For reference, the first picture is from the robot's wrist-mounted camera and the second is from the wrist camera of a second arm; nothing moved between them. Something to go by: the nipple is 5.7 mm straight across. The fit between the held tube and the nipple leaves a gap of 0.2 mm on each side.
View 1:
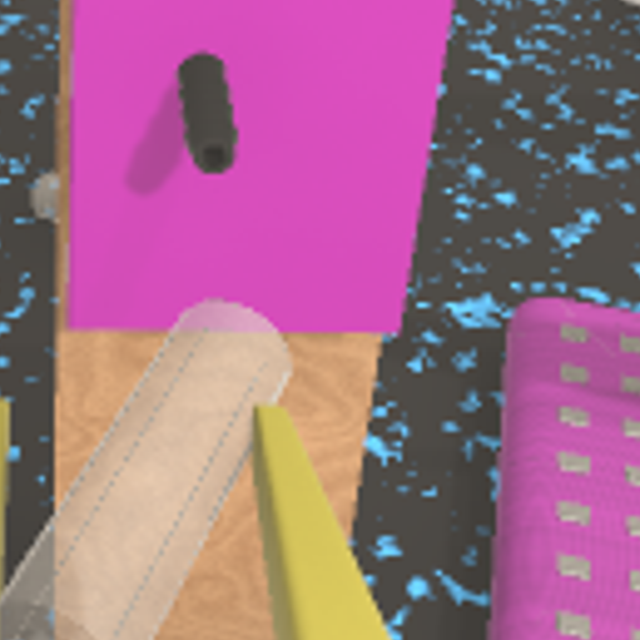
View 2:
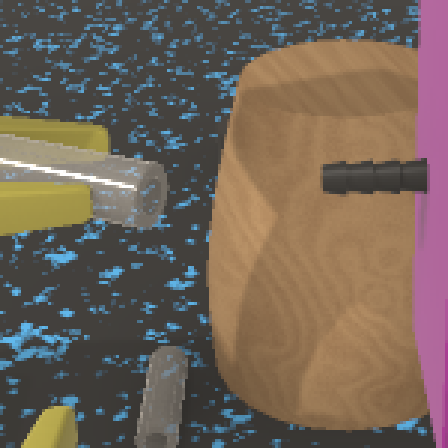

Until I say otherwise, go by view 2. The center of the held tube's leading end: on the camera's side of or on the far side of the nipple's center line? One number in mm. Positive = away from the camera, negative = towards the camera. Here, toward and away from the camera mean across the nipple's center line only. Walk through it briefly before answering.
View 2: leading end at (152, 196), nipple at (321, 179)
View 1: leading end at (233, 349), nipple at (213, 156)
Let g be the gap along the axis, d the offset away from view 2's camera, and s the offset downward in view 2
s ≈ 2.0 mm
In view 2 it looks 27.3 mm out along the axis: 1.0 g + 0.03 d = 27.3
In view 1 it looks -0.8 mm across the axis (right is positive): -0.96 d + 0.28 s = -0.8
Solving: g = 27.3 mm, d = 1.4 mm
=> 1.4
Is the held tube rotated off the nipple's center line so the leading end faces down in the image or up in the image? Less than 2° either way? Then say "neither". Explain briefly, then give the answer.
Leading end at (152, 196)
20 mm back along its center line: (47, 175)
If it were straight, that would be at (27, 200)
The difference has a component of 24.3 px up in the image
At about 6.12 px/mm, that's 24.3 / 6.12 = 4.0 mm
Its rear end leans asin(4.0 / 20) = 12° that way, so its leading end points down in the image
=> Down
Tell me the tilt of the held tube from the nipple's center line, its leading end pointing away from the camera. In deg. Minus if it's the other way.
-23
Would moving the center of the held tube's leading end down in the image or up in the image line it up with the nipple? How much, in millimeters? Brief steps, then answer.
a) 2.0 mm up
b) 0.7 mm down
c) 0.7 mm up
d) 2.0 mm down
Leading end at (152, 196), nipple at (321, 179)
Gap along the axis ≈ 27.3 mm
Pushed straight on, it lands at (321, 191)
Its miss has a component of 12.6 px down in the image
Scale that way ≈ 6.2 px/mm
Offset = 12.6 / 6.2 = 2.0 mm
=> a
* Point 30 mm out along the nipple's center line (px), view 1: (242, 348)
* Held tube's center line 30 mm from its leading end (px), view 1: (93, 590)
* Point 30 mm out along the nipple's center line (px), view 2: (134, 184)
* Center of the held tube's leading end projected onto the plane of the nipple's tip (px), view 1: (209, 176)
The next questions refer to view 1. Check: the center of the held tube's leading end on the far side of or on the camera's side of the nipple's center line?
Far side
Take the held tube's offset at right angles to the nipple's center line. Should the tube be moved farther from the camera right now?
No
